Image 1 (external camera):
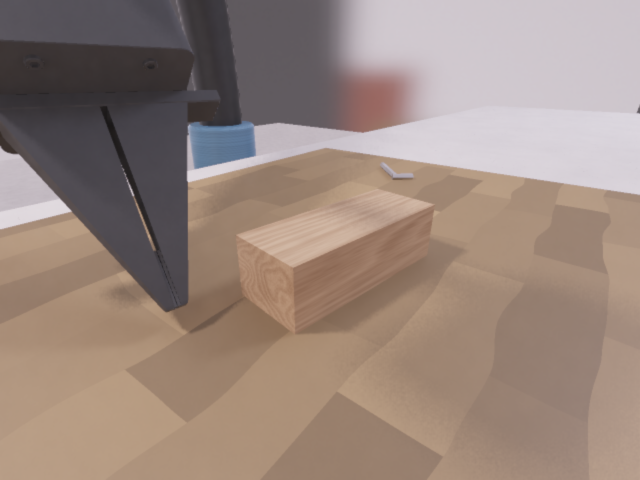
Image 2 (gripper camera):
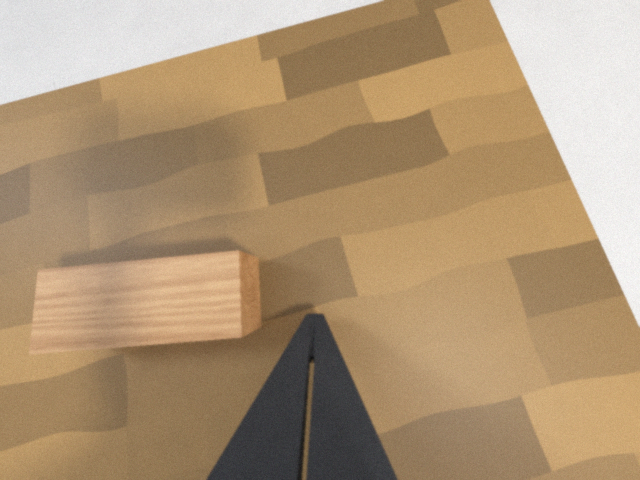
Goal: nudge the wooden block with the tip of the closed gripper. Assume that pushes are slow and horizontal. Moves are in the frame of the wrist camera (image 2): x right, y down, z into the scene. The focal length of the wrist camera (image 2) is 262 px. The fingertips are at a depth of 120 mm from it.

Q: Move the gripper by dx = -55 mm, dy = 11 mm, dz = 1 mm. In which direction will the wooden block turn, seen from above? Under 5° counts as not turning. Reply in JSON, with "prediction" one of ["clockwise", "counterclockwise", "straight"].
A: {"prediction": "clockwise"}
